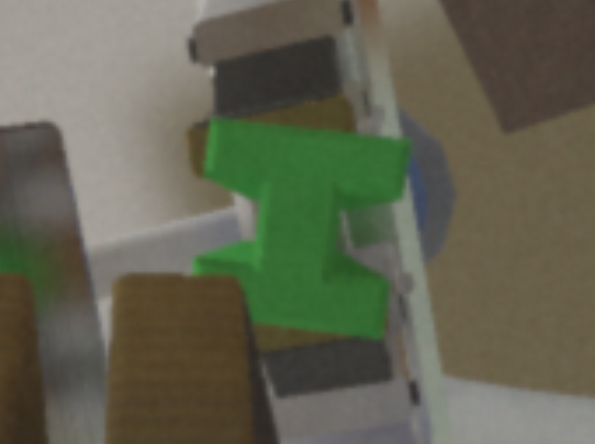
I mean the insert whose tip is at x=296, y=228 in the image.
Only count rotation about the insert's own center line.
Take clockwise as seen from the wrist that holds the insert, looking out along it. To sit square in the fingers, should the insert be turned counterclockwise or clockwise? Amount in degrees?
clockwise, 18.1 deg

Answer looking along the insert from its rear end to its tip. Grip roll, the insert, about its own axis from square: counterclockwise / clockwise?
counterclockwise

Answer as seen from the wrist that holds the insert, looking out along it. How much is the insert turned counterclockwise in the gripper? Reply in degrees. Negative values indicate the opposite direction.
18.1
